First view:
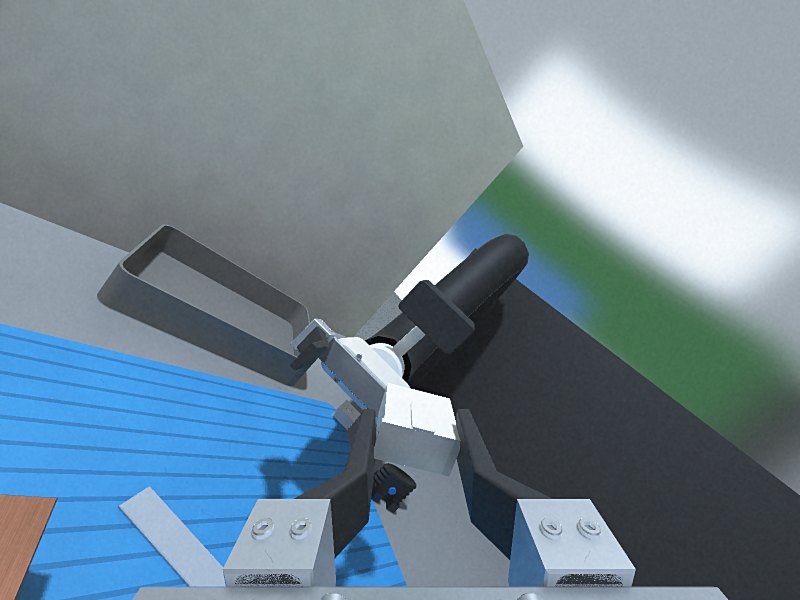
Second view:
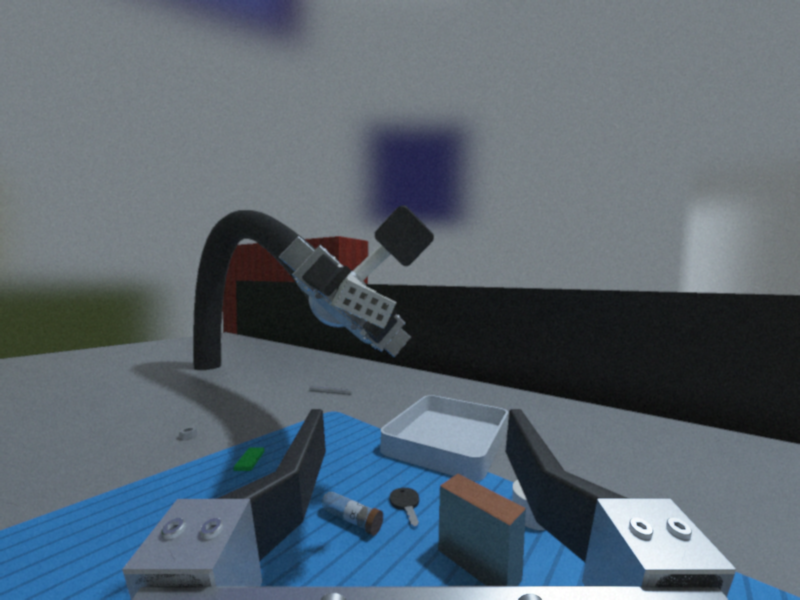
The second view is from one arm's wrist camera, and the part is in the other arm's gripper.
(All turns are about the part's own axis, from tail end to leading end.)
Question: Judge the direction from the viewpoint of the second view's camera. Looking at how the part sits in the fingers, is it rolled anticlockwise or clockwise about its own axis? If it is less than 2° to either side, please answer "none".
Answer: anticlockwise

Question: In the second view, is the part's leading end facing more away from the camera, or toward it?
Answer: toward
